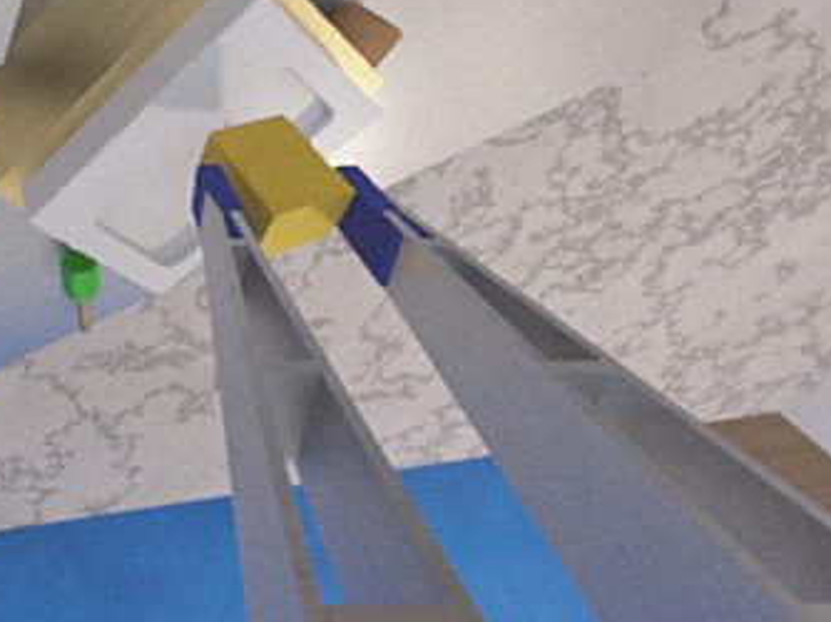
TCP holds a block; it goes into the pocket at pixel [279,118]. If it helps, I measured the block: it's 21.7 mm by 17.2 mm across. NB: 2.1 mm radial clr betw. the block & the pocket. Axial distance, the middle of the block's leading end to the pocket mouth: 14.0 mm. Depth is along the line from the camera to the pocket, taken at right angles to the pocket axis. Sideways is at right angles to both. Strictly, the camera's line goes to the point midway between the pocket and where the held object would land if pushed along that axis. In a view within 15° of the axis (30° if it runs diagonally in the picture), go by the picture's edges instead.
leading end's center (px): (238, 146)
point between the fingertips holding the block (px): (272, 187)
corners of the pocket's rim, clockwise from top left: (220, 121), (283, 64), (337, 115), (276, 166)
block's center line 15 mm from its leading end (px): (274, 191)
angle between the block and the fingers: 28°
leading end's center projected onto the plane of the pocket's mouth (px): (217, 115)
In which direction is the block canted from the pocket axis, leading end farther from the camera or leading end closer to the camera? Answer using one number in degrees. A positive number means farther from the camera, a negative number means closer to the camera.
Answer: -18
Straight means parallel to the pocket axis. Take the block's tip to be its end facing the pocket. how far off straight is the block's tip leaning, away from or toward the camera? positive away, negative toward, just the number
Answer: -18°
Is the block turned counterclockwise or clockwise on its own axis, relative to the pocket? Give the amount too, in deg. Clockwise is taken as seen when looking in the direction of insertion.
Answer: 41° counterclockwise
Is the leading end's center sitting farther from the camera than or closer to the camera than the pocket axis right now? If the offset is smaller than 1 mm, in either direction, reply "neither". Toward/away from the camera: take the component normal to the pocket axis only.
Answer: closer
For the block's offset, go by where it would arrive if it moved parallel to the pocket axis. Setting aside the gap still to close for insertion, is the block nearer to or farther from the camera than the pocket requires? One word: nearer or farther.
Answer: nearer
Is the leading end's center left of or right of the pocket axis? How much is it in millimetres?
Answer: 12 mm left
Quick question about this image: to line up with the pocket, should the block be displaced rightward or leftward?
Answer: It should be displaced rightward.
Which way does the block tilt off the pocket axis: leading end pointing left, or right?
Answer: left
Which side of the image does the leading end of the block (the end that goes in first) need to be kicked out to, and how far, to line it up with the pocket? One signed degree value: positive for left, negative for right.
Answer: -3°
